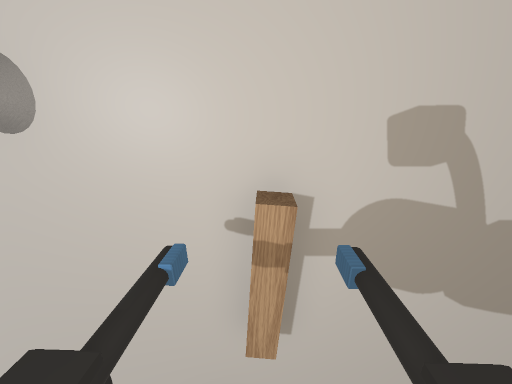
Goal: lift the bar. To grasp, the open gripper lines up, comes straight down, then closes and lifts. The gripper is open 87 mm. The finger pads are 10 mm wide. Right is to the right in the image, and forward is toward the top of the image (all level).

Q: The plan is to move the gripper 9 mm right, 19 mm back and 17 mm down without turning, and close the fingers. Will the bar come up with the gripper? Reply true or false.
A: false
